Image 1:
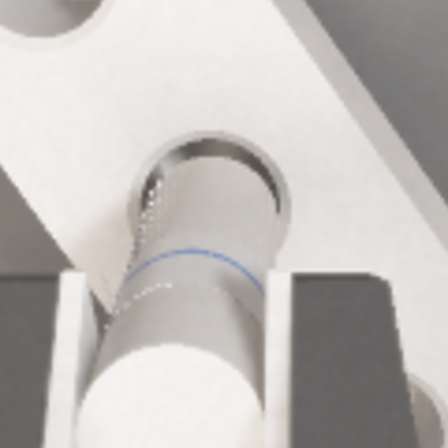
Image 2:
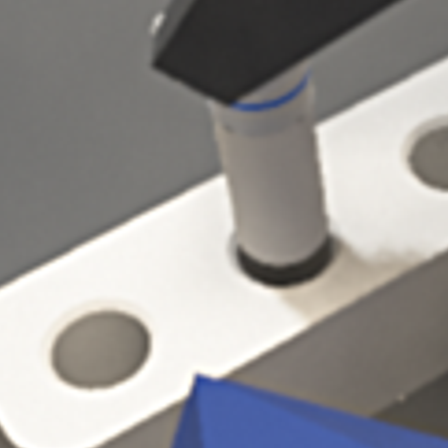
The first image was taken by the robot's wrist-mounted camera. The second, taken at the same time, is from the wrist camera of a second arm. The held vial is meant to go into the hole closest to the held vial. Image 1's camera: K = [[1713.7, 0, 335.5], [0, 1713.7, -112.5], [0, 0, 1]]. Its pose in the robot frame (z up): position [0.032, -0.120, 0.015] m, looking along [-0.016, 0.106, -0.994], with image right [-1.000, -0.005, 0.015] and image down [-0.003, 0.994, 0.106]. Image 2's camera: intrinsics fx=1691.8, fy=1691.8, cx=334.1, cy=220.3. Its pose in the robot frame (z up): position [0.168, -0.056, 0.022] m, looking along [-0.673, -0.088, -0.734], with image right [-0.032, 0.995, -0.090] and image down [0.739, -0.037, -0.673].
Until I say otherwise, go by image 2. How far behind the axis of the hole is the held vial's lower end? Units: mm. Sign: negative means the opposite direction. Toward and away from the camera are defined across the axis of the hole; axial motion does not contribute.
0.3
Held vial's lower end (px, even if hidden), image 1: (211, 217)
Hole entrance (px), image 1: (209, 210)
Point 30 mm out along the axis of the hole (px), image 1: (182, 347)
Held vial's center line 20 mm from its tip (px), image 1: (195, 304)
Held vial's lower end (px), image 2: (283, 232)
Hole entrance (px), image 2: (284, 244)
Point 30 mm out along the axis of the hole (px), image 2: (251, 48)
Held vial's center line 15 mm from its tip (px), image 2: (268, 138)
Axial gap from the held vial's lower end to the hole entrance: 1.8 mm
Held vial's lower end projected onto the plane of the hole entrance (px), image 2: (285, 242)
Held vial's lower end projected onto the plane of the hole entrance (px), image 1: (213, 211)
